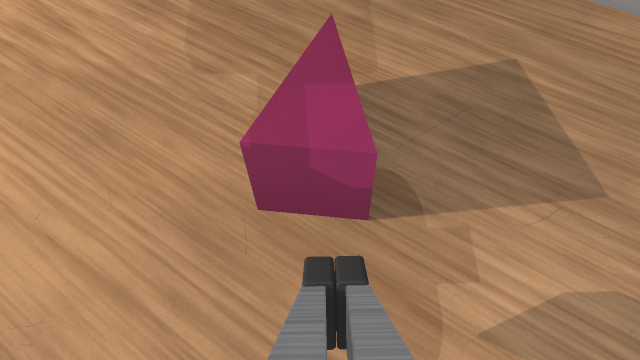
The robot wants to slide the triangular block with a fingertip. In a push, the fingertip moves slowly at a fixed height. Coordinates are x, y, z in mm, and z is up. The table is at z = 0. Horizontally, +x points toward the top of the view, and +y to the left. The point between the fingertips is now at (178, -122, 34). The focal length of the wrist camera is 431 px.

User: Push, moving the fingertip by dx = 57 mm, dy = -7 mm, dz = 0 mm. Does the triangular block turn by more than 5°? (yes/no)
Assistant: yes
